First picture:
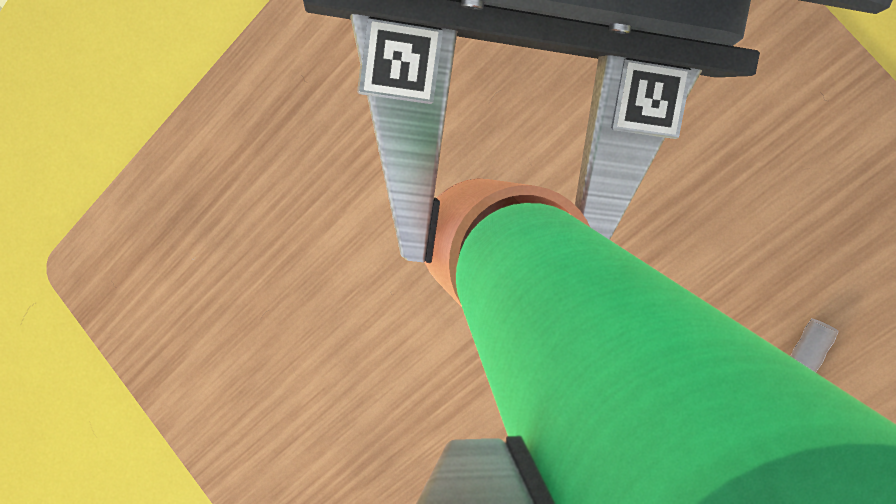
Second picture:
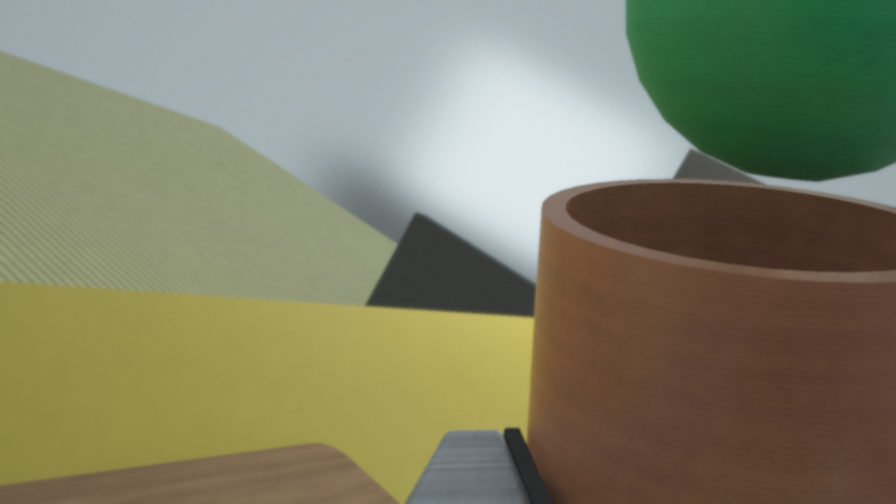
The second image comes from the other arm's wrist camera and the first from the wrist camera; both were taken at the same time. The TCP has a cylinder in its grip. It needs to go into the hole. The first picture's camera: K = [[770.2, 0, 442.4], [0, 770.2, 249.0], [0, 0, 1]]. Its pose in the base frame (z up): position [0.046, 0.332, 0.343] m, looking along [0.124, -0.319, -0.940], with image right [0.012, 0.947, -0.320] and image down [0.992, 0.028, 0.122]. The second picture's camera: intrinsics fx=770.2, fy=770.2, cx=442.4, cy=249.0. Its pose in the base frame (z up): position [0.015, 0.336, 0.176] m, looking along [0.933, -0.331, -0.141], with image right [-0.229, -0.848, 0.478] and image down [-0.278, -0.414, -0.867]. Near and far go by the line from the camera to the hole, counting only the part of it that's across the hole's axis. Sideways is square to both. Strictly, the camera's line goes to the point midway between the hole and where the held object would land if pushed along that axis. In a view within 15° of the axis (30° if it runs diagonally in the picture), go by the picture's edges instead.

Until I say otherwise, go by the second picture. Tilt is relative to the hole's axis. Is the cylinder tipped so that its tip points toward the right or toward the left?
Its tip points toward the left.
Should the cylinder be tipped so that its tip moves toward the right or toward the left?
Its tip should move toward the right.
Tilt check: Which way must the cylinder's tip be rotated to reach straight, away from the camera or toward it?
The tip must be rotated 6.4° away from the camera.
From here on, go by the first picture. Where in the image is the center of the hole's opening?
[524, 261]
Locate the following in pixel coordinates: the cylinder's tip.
[517, 261]
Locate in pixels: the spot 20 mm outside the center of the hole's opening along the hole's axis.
[551, 276]
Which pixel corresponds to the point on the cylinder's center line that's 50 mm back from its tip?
[573, 331]
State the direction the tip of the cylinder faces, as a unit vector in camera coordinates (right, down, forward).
[-0.07, -0.19, 0.98]
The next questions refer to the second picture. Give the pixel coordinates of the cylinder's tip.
[781, 176]
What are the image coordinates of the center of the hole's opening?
[744, 217]
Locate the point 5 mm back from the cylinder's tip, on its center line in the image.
[793, 114]
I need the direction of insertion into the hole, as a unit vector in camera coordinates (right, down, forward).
[-0.03, 0.96, 0.28]
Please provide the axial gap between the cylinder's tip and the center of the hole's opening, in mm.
3.5 mm
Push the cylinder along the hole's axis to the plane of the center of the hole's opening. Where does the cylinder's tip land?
[775, 218]
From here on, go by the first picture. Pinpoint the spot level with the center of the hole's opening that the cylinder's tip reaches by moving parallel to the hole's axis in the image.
[513, 259]
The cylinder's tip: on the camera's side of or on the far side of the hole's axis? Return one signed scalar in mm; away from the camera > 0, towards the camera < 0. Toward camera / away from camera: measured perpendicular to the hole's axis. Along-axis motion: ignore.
-2.5
